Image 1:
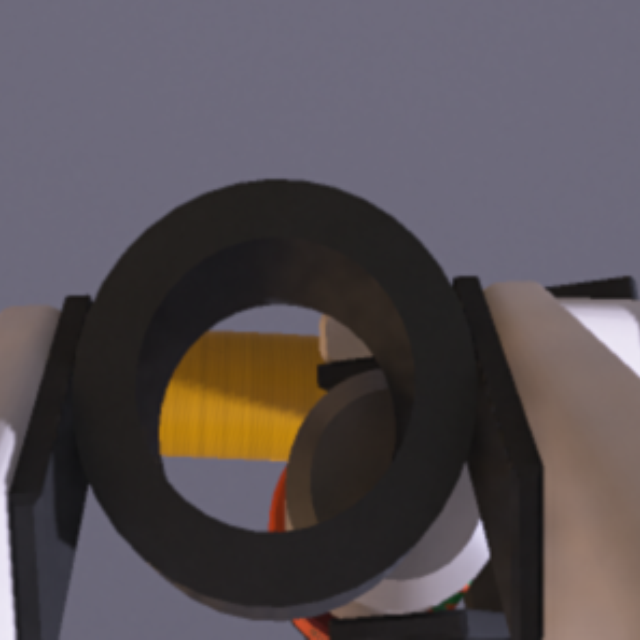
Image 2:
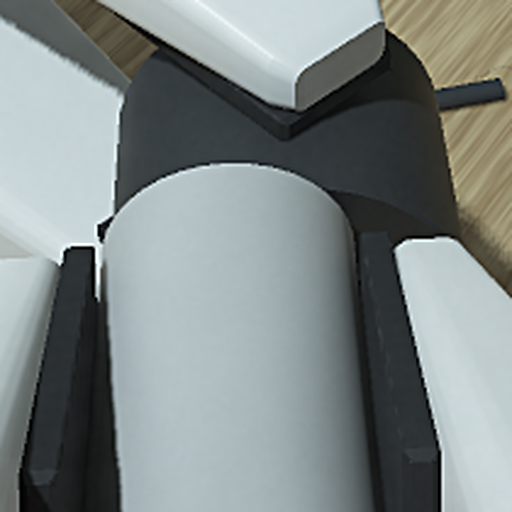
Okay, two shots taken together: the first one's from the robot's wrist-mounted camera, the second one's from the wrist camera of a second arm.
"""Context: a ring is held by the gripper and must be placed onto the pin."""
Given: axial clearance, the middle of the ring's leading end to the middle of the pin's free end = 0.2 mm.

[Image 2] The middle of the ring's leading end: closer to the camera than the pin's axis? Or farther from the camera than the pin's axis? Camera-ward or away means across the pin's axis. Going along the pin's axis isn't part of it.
farther
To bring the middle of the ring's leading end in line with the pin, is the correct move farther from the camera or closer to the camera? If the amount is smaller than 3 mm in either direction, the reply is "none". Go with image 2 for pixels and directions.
closer
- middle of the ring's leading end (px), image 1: (278,425)
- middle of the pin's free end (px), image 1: (397,481)
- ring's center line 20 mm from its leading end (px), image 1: (275,379)
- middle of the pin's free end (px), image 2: (228,235)
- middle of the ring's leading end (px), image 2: (291,319)
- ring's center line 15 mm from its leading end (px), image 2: (282,175)
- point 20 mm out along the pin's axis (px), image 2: (225,53)
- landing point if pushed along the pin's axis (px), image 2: (291,321)
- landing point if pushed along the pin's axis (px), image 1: (278,426)
